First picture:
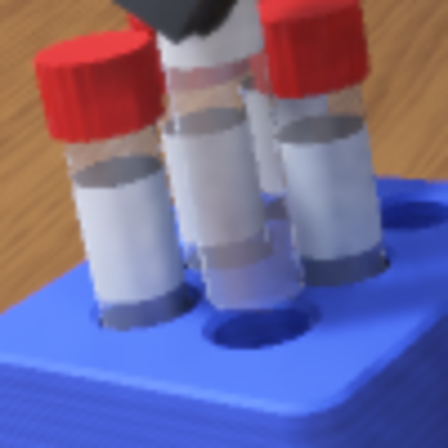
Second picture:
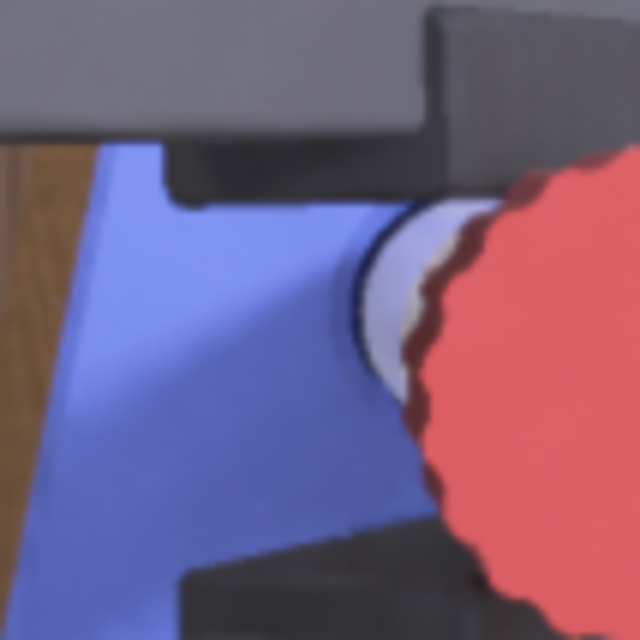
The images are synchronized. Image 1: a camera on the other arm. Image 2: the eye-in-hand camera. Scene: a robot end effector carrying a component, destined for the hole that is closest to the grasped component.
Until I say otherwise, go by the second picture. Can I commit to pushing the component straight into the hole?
Yes. It's lined up and straight, so push it straight in.
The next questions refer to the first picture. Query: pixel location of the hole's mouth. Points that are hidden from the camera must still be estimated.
(261, 322)
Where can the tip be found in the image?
(256, 295)
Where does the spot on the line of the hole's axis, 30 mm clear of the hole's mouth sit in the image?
(225, 120)
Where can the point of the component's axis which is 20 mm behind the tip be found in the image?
(233, 161)
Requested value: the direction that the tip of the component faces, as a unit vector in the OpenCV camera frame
[0.18, 0.86, 0.48]
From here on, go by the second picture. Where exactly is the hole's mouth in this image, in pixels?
(471, 308)
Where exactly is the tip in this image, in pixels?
(477, 312)
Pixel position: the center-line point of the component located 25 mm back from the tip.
(523, 332)
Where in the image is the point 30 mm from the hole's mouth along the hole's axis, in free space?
(524, 331)
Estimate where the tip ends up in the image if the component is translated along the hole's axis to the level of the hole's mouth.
(471, 309)
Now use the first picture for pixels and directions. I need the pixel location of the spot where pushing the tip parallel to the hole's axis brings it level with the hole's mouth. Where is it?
(261, 322)
